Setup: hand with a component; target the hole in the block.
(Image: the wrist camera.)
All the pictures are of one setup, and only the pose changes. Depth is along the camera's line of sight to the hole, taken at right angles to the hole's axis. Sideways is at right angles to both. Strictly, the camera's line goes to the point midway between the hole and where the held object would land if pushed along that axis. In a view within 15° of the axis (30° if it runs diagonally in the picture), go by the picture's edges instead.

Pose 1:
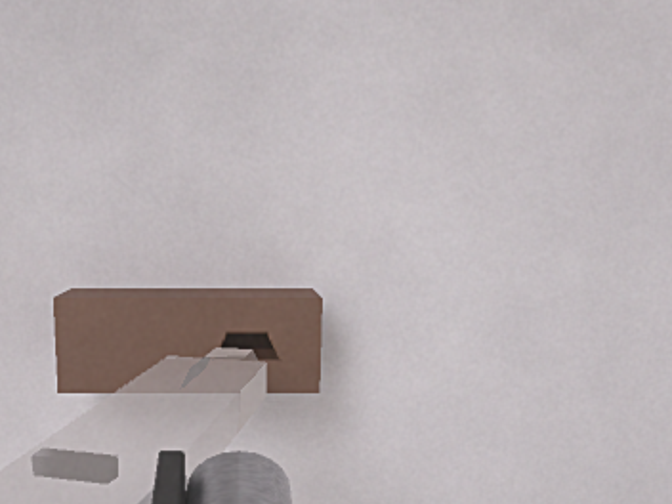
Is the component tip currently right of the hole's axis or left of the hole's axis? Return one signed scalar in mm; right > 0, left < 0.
-2.0
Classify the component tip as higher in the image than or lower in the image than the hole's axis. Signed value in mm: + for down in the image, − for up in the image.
0.0
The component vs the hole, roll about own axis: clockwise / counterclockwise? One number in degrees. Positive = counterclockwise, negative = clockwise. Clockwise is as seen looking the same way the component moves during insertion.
0
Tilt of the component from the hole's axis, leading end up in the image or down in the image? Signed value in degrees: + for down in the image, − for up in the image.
-3
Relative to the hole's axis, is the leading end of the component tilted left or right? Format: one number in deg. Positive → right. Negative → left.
16
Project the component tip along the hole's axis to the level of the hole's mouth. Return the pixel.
[234, 346]
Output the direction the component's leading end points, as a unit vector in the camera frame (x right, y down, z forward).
[0.27, -0.25, 0.93]
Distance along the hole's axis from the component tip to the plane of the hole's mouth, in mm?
Can't tell exactly from nearly end-on: probably 5 to 18 mm. A look from the side would help.

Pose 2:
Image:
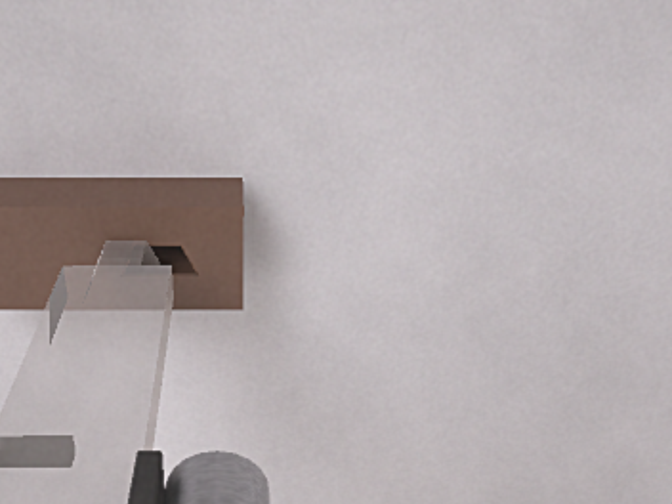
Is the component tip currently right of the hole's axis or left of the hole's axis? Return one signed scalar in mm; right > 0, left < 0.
-4.7
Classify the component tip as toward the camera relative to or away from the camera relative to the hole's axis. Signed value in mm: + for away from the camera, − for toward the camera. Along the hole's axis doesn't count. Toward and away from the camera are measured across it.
-0.3
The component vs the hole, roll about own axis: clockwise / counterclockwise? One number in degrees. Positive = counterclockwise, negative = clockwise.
0
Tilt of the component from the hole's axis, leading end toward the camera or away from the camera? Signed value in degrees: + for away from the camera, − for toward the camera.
-3
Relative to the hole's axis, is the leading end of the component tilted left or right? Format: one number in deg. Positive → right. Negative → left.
-1
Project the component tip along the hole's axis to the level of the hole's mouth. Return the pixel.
[127, 249]
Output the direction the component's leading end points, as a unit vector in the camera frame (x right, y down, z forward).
[0.00, -0.56, 0.83]
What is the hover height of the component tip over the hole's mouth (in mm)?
0.3 mm

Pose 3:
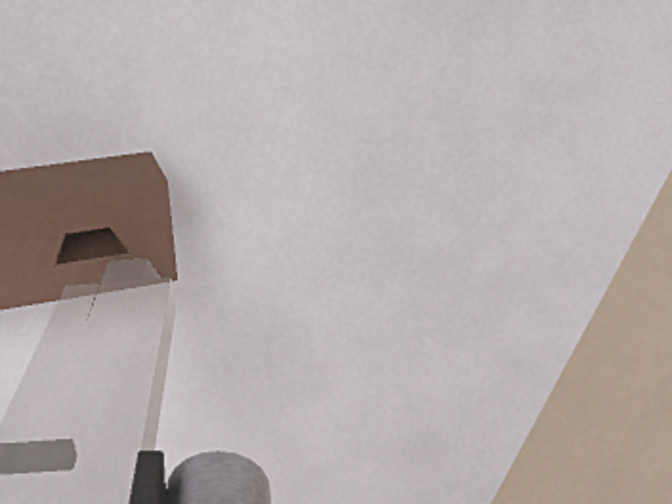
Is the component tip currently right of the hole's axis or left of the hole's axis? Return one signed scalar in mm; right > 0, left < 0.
4.4
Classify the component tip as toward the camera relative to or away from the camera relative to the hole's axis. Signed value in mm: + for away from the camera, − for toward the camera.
3.8
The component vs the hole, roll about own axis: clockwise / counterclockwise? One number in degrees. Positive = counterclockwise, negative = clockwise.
2
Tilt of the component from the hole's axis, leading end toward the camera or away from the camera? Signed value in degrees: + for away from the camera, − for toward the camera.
5
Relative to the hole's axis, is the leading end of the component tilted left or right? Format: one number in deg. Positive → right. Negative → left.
14
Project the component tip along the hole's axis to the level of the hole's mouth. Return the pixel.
[127, 261]
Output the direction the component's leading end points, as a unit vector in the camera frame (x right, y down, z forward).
[0.00, -0.51, 0.86]
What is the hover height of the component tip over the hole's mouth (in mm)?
3.0 mm

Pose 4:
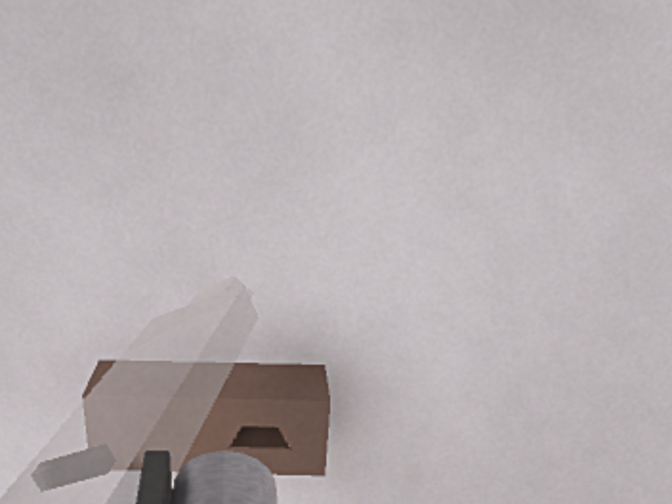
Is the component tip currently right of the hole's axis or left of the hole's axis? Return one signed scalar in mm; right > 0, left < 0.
-7.6
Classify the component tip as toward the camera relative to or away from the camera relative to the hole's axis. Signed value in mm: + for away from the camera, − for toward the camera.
-31.7
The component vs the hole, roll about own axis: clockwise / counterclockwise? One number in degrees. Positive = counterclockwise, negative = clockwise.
25
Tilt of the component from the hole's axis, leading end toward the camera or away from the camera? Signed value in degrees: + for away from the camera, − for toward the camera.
-1
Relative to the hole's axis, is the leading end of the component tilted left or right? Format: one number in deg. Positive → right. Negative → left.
11
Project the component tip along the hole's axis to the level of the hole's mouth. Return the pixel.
[226, 266]
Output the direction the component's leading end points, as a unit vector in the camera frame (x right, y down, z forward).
[0.24, -0.44, 0.86]
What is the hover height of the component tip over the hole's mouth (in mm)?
11.3 mm

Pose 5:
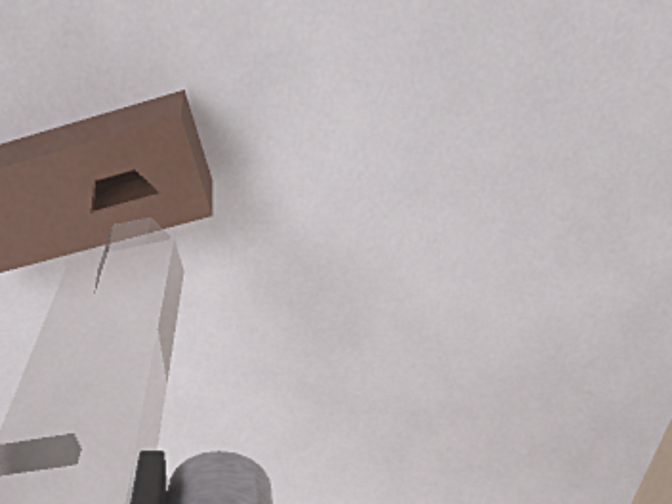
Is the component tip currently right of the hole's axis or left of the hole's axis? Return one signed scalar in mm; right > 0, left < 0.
3.6
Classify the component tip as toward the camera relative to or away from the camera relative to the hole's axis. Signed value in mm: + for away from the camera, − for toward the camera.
0.7
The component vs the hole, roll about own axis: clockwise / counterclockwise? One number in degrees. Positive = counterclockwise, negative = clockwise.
-3
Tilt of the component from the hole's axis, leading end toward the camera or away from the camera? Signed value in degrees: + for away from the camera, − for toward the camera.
-3
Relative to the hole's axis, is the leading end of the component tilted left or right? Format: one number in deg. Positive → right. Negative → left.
1
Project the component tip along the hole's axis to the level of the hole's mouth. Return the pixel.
[143, 201]
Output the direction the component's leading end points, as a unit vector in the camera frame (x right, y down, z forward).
[0.02, -0.61, 0.79]
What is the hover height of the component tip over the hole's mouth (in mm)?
10.6 mm

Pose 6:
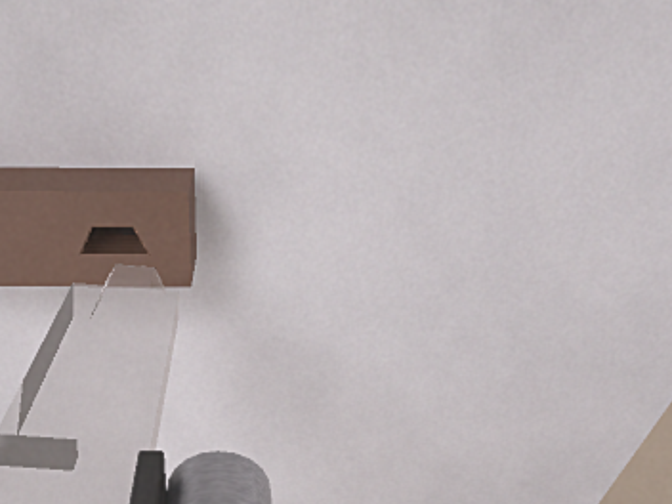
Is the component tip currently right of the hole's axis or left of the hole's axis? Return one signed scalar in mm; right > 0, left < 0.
5.0
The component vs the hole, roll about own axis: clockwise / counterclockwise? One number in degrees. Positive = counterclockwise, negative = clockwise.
-5
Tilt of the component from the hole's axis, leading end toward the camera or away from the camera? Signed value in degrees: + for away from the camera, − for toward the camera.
0
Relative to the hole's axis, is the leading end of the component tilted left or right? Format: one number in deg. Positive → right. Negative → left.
0
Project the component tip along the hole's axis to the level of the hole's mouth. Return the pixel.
[145, 248]
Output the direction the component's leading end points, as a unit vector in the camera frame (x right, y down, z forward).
[0.01, -0.49, 0.87]
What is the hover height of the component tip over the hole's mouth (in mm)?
11.2 mm

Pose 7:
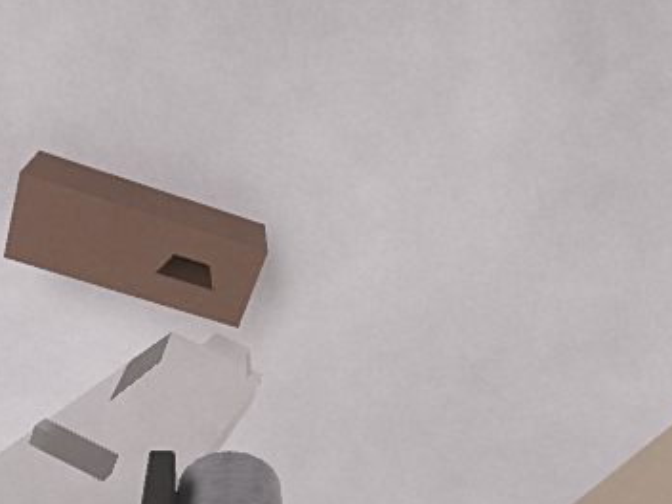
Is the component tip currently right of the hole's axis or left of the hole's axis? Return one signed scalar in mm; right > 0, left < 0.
7.5
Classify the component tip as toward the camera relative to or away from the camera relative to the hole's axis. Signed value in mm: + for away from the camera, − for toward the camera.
1.7
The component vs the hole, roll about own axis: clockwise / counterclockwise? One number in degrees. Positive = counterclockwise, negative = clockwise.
-1
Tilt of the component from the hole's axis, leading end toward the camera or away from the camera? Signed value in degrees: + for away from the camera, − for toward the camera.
13
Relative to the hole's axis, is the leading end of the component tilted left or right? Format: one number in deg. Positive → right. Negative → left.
16
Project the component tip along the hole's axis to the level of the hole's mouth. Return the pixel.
[229, 283]
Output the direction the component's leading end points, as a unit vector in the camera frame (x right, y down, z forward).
[0.26, -0.27, 0.93]
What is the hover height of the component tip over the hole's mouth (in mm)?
23.9 mm

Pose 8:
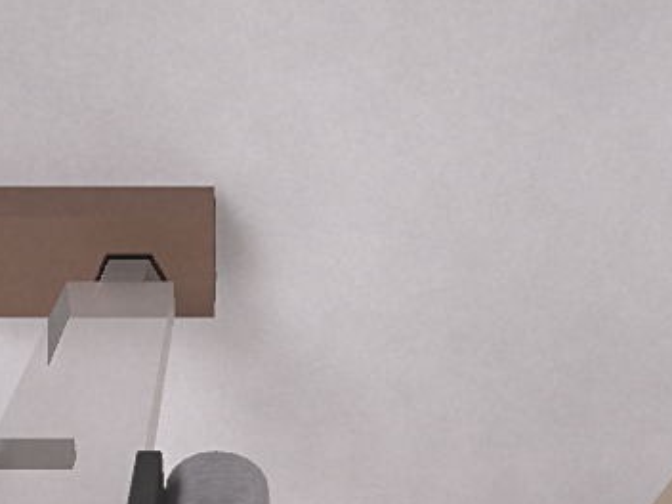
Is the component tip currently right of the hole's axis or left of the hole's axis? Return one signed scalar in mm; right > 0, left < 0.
0.0
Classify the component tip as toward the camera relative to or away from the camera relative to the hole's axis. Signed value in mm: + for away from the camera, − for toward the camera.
0.0
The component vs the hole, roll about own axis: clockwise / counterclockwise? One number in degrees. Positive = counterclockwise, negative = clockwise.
0
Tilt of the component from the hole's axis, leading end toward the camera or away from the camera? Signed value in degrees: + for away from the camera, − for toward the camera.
0
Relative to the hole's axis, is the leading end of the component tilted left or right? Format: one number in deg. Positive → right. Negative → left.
0
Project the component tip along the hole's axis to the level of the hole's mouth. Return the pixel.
[130, 269]
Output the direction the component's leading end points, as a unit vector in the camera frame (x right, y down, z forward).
[0.00, -0.51, 0.86]
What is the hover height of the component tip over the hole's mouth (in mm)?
0.2 mm
